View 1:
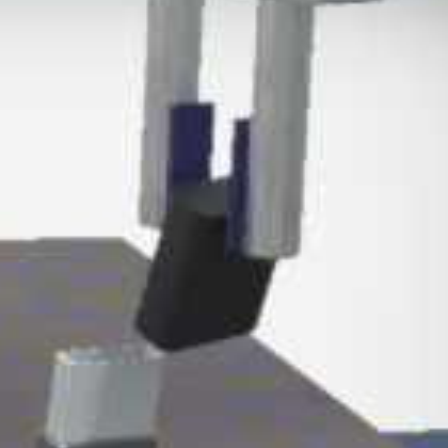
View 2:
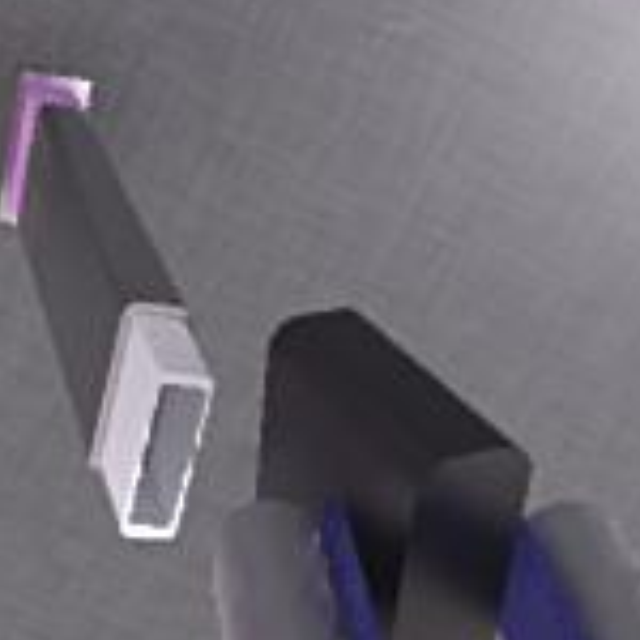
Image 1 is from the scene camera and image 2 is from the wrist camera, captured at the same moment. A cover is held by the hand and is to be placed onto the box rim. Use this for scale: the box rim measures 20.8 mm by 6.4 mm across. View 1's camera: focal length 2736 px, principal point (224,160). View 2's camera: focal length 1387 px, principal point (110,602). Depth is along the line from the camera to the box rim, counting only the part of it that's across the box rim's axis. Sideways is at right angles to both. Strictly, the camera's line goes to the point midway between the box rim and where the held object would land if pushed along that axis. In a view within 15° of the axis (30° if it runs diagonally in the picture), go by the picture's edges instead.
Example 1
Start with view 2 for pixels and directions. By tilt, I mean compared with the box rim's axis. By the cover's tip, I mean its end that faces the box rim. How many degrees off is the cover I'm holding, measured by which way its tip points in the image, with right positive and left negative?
-9°

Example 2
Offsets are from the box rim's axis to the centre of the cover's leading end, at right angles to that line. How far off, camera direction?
1.6 mm too close to the camera.

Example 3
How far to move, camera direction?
1.6 mm away from the camera.

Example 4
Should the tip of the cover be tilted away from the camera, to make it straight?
Yes

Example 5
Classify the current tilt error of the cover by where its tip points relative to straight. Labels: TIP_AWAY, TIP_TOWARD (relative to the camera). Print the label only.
TIP_TOWARD

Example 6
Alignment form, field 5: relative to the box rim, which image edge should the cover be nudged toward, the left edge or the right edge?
Left edge

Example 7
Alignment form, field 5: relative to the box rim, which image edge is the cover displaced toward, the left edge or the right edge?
Right edge

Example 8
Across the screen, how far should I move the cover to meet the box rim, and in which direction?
15.4 mm to the left

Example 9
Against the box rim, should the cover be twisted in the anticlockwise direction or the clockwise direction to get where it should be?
clockwise

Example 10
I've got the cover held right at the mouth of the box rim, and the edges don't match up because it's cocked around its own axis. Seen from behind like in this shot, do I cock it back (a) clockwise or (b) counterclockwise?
a
